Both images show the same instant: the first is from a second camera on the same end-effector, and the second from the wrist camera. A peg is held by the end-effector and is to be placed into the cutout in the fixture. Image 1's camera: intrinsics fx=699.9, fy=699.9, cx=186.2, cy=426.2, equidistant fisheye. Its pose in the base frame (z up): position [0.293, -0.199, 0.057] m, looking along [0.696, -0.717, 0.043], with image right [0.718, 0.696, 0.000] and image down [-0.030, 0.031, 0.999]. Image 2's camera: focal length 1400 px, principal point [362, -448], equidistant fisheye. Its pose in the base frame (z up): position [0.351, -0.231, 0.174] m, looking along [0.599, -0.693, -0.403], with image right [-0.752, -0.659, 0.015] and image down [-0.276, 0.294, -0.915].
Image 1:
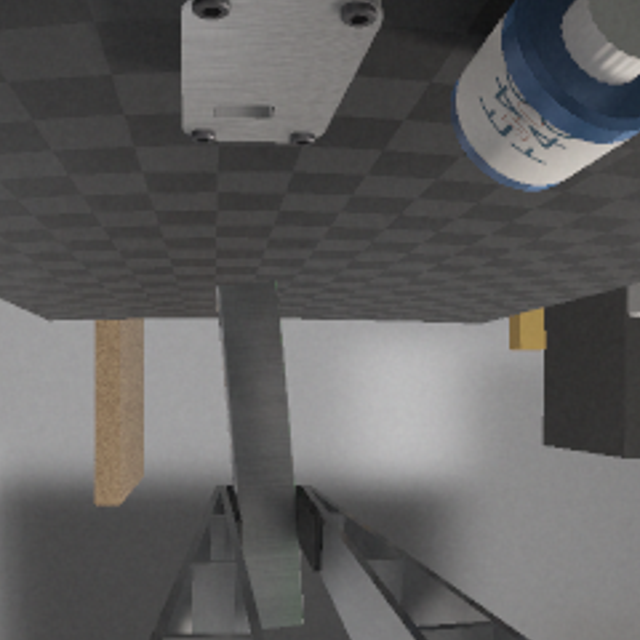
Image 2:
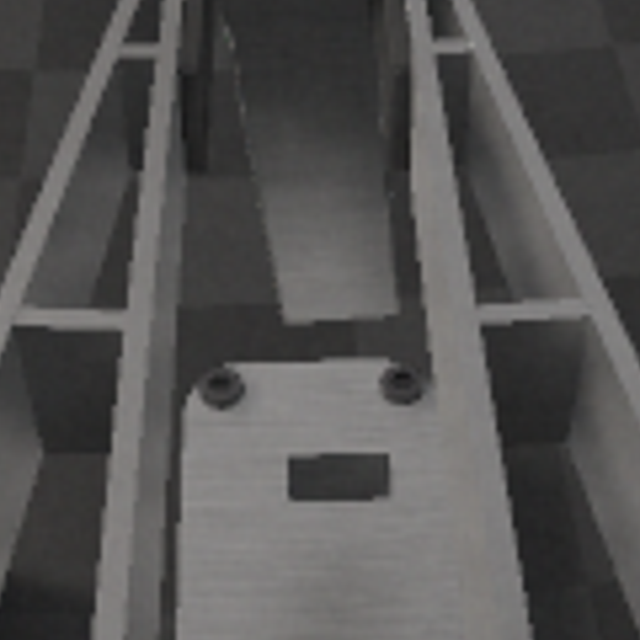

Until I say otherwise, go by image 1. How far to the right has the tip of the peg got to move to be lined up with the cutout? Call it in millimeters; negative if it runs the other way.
0
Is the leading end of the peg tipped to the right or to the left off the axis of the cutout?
Left
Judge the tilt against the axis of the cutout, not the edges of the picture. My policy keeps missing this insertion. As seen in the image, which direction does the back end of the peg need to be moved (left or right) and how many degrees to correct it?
Left, 5 degrees
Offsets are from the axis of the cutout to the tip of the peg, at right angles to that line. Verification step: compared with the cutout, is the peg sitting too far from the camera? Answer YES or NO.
YES
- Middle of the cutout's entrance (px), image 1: [244, 111]
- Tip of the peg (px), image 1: [246, 286]
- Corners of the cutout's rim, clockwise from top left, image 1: [215, 104], [275, 106], [271, 118], [214, 117]
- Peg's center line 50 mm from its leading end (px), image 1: [264, 493]
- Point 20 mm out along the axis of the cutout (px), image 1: [245, 185]
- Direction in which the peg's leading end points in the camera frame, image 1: [-0.09, -1.00, -0.03]
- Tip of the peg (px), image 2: [340, 293]
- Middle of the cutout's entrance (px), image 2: [339, 477]
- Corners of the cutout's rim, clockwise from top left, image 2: [287, 455], [389, 452], [393, 499], [288, 502]
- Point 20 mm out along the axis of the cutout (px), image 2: [340, 409]
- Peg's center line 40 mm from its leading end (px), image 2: [309, 73]
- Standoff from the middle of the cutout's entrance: 45 mm
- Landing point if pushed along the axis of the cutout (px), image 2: [339, 464]
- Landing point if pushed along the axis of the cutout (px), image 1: [243, 114]
